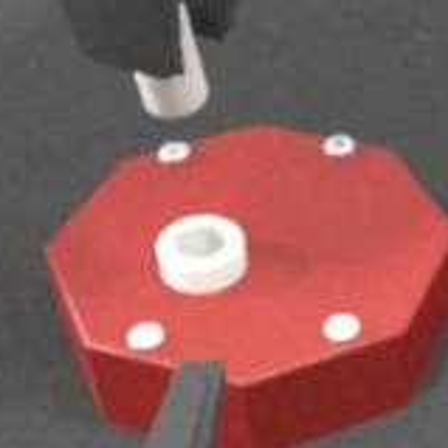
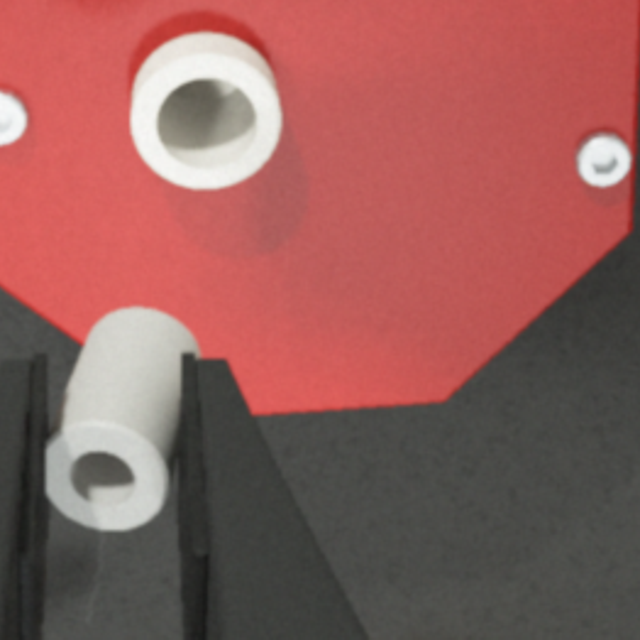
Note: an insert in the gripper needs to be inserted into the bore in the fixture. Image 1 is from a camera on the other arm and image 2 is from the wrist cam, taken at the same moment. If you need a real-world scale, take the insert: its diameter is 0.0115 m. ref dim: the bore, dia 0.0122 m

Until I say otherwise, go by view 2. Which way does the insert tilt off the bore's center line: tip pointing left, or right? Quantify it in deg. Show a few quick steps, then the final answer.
Tip at [143, 359]
10 mm back along its center line: [121, 422]
If it were straight, that would be at [142, 422]
The difference has a component of 20.7 px left
At about 11.02 px/mm, that's 20.7 / 11.02 = 1.9 mm
Its tail end leans asin(1.9 / 10) = 11° that way, so its tip points right
So: 11° right
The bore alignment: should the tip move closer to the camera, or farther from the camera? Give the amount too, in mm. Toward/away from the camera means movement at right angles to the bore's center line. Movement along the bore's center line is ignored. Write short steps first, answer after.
View 2: tip at [143, 359], bore at [206, 123]
View 1: tip at [176, 95], bore at [200, 241]
Let g be the gap along the axis, d the offset away from view 2's camera, and s the offset to the right in view 2
s ≈ -7.3 mm
In view 2 it looks 22.2 mm out along the axis: 0.44 g + 0.9 d + 0.04 s = 22.2
In view 1 it looks 26.8 mm out along the axis: 0.79 g - 0.35 d + 0.5 s = 26.8
Solving: g = 40.8 mm, d = 5.1 mm
So: 5.1 mm closer
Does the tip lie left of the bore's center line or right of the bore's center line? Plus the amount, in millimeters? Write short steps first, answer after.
Tip at [143, 359], bore at [206, 123]
Gap along the axis ≈ 40.6 mm
Pushed straight in, it lands at [146, 163]
Its miss has a component of 61.3 px left
Scale that way ≈ 8.41 px/mm
Offset = 61.3 / 8.41 = 7.3 mm
So: 7.3 mm left
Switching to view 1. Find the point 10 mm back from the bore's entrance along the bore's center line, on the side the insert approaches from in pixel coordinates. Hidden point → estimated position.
[194, 203]
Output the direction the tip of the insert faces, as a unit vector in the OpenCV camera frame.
[0.09, 0.60, 0.80]
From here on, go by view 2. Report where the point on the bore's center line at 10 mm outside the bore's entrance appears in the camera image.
[209, 163]
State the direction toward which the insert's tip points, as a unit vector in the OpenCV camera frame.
[0.15, -0.39, 0.91]
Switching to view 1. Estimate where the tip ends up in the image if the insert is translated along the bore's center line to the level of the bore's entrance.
[204, 268]
